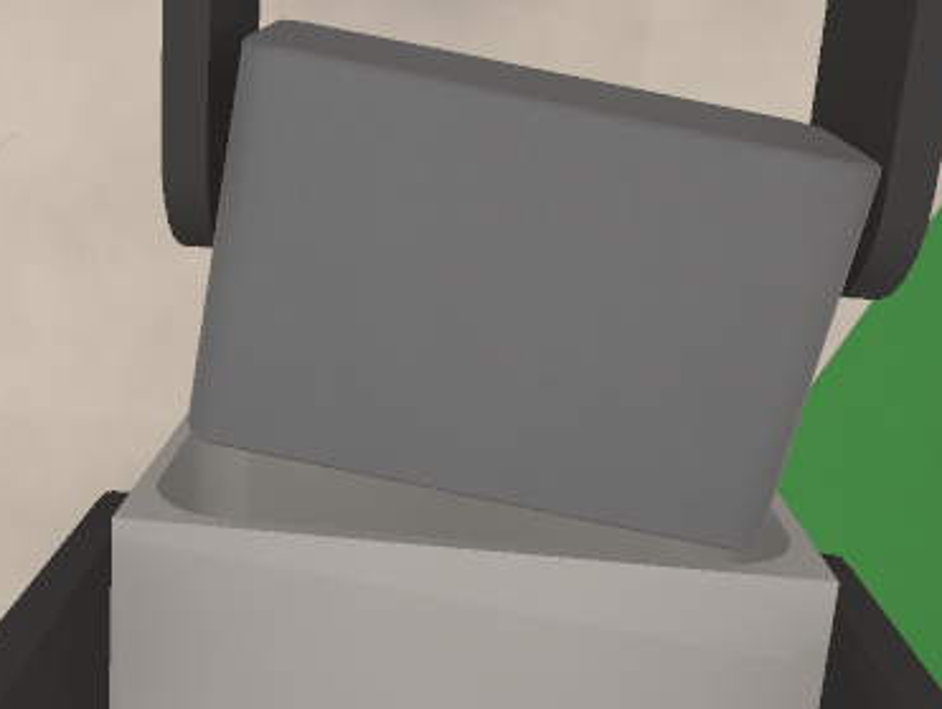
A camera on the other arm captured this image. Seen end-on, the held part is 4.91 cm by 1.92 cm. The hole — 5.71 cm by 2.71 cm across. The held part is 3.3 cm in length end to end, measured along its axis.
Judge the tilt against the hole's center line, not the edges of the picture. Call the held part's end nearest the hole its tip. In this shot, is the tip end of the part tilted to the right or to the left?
It's tilted to the left.
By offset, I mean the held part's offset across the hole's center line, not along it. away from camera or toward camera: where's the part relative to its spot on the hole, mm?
toward camera, 6.2 mm
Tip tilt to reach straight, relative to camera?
5° toward the camera.
